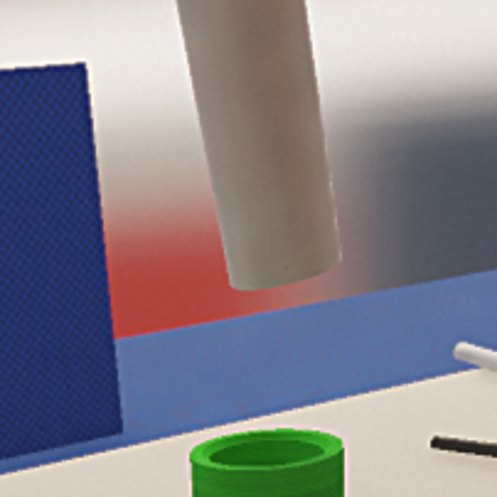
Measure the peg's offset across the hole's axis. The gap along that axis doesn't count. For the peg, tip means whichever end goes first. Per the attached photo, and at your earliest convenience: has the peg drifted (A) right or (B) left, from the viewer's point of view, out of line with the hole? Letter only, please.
A
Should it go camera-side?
Yes.
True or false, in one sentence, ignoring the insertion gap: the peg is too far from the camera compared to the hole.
True, it is too far from the camera.
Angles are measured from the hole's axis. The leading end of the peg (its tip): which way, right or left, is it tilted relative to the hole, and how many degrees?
Right, 8°
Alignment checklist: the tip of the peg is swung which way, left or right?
right
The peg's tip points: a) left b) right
b
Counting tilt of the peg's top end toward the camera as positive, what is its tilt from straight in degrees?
6°
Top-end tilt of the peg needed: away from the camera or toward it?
The top end needs tilting 6° away from the camera.
